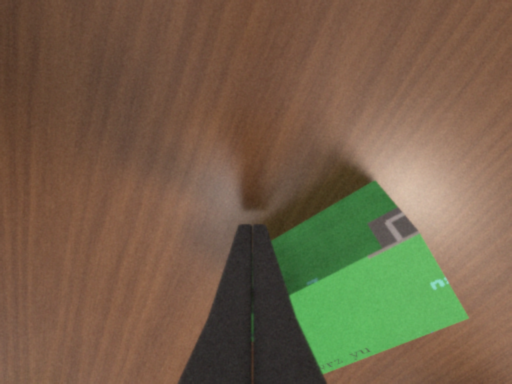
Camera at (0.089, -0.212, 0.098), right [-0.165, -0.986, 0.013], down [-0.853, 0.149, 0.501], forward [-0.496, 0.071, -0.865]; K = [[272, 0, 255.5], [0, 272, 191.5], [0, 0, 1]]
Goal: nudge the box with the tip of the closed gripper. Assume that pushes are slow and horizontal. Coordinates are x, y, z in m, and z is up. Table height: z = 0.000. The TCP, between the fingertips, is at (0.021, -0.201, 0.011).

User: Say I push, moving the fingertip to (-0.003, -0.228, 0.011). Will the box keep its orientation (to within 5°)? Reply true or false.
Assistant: true

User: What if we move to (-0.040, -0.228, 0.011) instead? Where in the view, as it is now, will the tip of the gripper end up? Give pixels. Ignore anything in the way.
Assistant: (325, 317)

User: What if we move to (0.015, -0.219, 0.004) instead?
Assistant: (296, 226)
